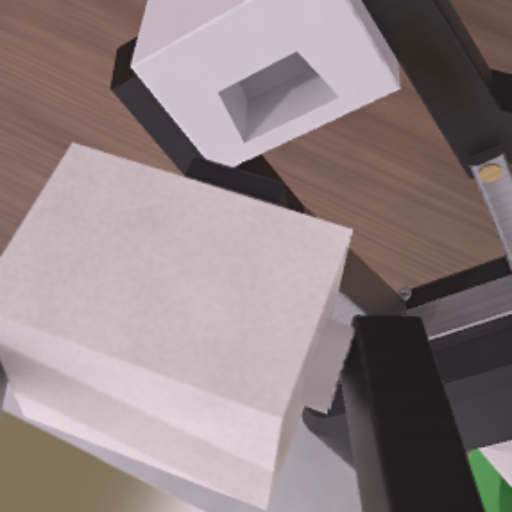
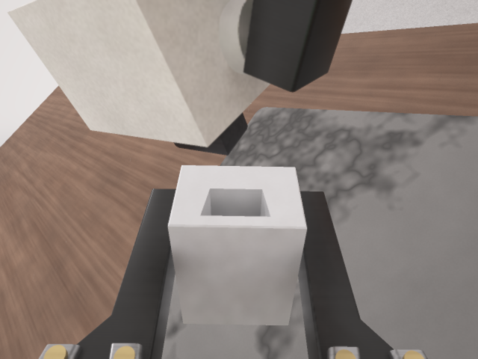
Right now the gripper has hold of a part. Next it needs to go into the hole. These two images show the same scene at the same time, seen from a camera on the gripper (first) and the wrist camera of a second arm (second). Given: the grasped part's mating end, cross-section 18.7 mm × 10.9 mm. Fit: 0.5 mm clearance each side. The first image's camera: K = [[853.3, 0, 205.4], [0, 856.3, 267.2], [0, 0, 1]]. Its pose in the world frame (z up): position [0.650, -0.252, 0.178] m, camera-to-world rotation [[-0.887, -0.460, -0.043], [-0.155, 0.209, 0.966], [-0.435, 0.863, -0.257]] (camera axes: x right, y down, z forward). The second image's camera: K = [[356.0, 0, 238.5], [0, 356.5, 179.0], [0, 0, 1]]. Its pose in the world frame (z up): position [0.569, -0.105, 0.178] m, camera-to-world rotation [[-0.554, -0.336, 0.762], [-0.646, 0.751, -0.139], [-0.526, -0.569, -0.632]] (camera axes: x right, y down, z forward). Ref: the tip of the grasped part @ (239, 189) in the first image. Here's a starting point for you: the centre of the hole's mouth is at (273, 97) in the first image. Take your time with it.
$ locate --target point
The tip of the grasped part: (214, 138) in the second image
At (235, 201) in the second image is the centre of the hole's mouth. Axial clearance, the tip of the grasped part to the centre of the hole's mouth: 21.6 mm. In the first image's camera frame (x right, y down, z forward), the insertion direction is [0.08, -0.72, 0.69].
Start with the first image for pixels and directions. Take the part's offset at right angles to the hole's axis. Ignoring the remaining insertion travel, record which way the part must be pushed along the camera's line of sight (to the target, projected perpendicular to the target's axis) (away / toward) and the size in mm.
Toward, 3 mm
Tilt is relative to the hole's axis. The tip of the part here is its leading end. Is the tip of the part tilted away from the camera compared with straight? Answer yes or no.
no
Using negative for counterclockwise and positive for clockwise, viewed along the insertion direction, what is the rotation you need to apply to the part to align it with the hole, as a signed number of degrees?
-36°
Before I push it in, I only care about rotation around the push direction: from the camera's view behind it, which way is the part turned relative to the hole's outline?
Clockwise
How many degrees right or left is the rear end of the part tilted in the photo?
17° left.
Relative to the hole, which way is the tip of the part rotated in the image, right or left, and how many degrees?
Right, 17 degrees
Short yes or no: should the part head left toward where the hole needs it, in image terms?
No
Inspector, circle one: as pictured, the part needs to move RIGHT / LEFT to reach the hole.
Right
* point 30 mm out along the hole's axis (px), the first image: (268, 211)
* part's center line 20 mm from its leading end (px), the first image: (192, 288)
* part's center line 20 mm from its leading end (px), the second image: (180, 66)
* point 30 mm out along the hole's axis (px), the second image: (236, 109)
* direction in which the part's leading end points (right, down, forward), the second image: [0.34, 0.74, 0.58]
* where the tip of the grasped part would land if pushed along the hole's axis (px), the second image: (216, 201)
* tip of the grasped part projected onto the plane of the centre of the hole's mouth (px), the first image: (246, 110)
